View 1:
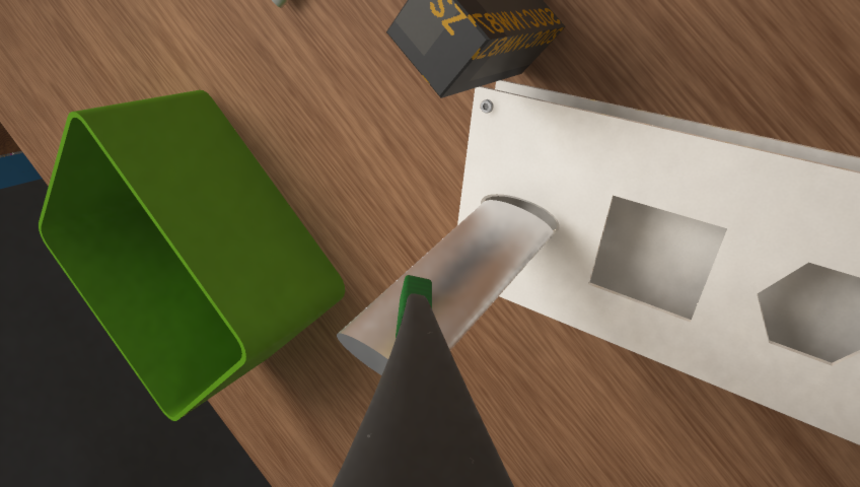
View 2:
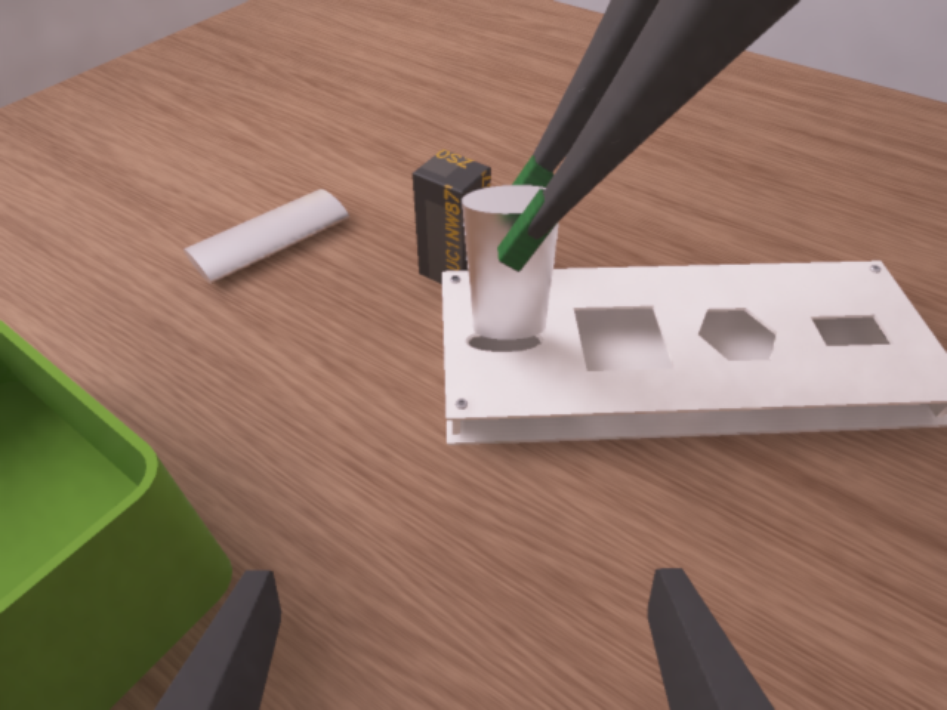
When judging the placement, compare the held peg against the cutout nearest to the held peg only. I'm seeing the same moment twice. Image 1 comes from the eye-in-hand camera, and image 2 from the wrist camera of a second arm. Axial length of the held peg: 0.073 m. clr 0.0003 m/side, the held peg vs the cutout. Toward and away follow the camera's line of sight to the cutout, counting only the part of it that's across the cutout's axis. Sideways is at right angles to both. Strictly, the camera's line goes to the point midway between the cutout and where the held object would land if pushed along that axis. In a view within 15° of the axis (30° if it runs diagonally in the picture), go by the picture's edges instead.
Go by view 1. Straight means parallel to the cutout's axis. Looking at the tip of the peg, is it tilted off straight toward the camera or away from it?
Toward
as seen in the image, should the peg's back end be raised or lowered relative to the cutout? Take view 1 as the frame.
it should be raised.
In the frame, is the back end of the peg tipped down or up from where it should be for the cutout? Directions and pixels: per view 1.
down
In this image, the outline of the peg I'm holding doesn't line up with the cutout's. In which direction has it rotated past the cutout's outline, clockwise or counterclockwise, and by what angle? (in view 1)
Clockwise, 3°.
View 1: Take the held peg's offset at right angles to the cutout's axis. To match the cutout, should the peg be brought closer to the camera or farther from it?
Farther
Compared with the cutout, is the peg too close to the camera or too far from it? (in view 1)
Too close
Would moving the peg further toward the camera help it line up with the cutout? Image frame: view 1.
No
